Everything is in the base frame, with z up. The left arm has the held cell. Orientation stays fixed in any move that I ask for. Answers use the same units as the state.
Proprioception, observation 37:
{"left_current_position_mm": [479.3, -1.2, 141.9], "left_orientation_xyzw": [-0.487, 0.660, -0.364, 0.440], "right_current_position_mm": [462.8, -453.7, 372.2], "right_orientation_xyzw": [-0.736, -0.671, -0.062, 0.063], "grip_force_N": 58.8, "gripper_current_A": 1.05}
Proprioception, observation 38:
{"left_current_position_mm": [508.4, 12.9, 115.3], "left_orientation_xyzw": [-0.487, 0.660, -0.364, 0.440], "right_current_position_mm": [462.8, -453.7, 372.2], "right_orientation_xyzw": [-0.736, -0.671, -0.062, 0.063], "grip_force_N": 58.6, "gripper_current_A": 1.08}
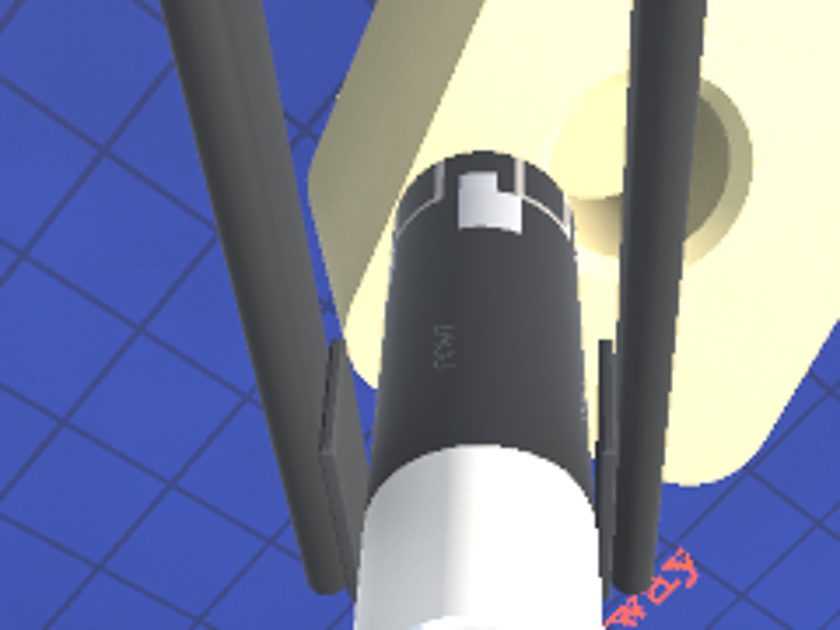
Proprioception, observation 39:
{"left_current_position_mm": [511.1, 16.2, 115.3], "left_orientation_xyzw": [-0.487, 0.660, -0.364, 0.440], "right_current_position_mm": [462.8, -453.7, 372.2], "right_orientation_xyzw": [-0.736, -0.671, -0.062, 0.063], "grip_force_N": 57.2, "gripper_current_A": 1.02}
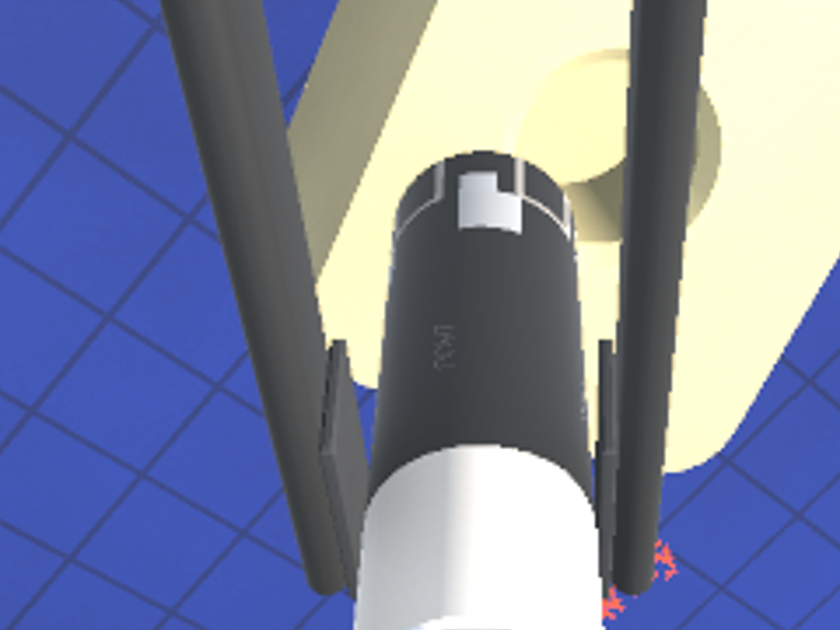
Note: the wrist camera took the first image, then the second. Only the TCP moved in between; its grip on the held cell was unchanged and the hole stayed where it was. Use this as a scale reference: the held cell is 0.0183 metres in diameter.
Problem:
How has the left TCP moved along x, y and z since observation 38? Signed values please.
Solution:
[2.7, 3.3, 0.0]
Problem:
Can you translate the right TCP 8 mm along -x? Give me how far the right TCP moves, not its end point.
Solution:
[-8.0, 0.0, 0.0]
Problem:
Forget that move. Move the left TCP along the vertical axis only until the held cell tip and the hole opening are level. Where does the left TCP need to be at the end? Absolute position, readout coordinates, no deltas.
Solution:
[511.1, 16.2, 107.7]
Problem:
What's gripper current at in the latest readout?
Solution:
1.02 A
